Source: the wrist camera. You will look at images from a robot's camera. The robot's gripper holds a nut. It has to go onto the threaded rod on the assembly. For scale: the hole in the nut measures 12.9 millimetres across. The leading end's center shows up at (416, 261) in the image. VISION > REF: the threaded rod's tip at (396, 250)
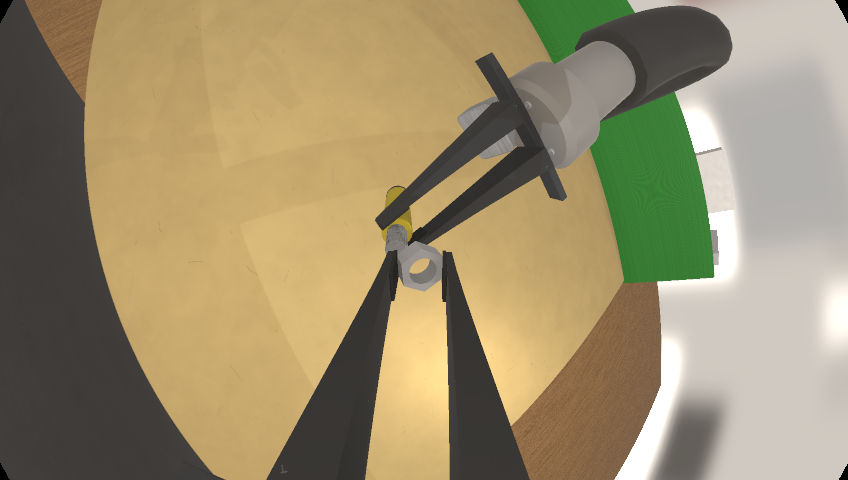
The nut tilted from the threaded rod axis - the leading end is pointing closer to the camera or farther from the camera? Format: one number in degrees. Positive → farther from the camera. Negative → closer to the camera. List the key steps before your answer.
Leading end at (416, 261)
10 mm back along its center line: (423, 271)
If it were straight, that would be at (417, 272)
The difference has a component of 1.1 px closer to the camera
At about 1.86 px/mm, that's 1.1 / 1.86 = 0.6 mm
Its tail end leans asin(0.6 / 10) = 3° that way, so its leading end points farther from the camera
So: 3

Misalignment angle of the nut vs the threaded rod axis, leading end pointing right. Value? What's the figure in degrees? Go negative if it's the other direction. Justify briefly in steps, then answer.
Leading end at (416, 261)
10 mm back along its center line: (423, 271)
If it were straight, that would be at (417, 272)
The difference has a component of 5.2 px right
At about 2.21 px/mm, that's 5.2 / 2.21 = 2.4 mm
Its tail end leans asin(2.4 / 10) = 14° that way, so its leading end points left
So: -14

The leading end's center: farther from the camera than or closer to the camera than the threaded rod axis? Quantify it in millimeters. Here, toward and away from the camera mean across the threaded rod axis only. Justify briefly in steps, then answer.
Leading end at (416, 261), threaded rod at (396, 250)
Gap along the axis ≈ 11.0 mm
Pushed straight on, it lands at (415, 250)
Its miss has a component of 0.6 px farther from the camera
Scale that way ≈ 1.72 px/mm
Offset = 0.6 / 1.72 = 0.3 mm
So: 0.3 mm farther

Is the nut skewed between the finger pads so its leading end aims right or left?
Left

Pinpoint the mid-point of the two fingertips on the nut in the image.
(420, 263)

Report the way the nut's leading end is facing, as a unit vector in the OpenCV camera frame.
[-0.30, -0.38, 0.88]

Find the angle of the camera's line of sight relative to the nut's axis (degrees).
31
